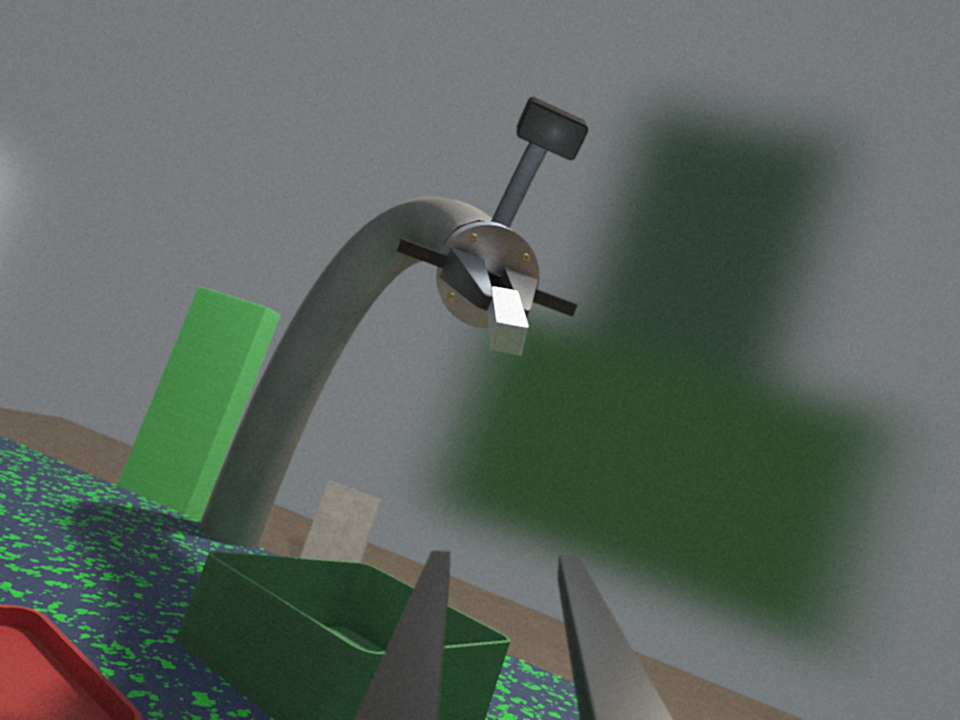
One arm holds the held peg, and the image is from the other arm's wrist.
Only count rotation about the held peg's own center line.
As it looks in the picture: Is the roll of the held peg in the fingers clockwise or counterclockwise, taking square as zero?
Counterclockwise
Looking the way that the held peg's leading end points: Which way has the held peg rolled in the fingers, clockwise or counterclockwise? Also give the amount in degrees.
Clockwise, 9.9°
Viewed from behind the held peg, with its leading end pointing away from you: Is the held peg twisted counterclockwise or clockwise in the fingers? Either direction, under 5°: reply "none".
Clockwise
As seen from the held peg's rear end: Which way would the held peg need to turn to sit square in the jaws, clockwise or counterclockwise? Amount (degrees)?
Counterclockwise, 9.9°
